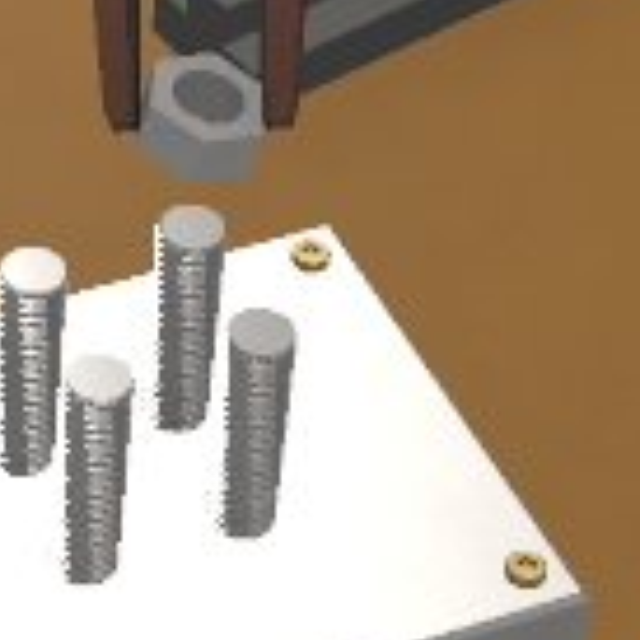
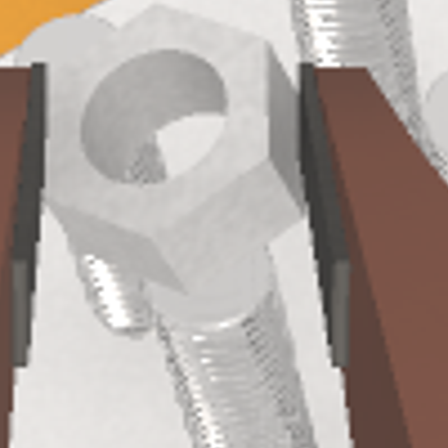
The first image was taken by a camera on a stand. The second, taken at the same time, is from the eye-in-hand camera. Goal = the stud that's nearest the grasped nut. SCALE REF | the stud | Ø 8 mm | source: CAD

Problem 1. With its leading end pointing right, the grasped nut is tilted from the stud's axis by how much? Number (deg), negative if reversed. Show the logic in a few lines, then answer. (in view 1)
Leading end at (193, 140)
10 mm back along its center line: (216, 76)
If it were straight, that would be at (199, 72)
The difference has a component of 17.2 px right
At about 9.16 px/mm, that's 17.2 / 9.16 = 1.9 mm
Its top leans asin(1.9 / 10) = 11° that way, so its leading end points left
Answer: -11
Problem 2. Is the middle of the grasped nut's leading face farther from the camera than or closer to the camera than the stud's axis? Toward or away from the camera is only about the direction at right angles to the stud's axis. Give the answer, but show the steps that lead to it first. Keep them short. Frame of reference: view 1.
View 1: leading end at (193, 140), stud at (192, 226)
View 2: leading end at (194, 179), stud at (207, 269)
Let g be the gap along the axis, d the offset away from view 1's camera, and s the offset to the right in view 1
s ≈ -0.9 mm
In view 1 it looks 9.5 mm out along the axis: 0.73 g + 0.69 d = 9.5
In view 2 it looks 4.9 mm out along the axis: 0.5 g - 0.84 d + 0.2 s = 4.9
Solving: g = 12.0 mm, d = 1.1 mm
Answer: farther
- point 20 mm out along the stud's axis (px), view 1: (205, 94)
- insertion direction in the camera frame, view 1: [-0.02, 0.78, 0.62]
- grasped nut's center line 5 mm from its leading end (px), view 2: (164, 133)
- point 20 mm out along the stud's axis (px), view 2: (157, 85)
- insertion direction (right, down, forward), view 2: [0.15, 0.65, 0.75]
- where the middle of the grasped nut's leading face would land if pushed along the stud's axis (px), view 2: (222, 285)
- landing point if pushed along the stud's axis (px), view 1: (185, 219)
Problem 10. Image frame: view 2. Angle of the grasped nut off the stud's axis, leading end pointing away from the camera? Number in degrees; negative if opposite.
-3
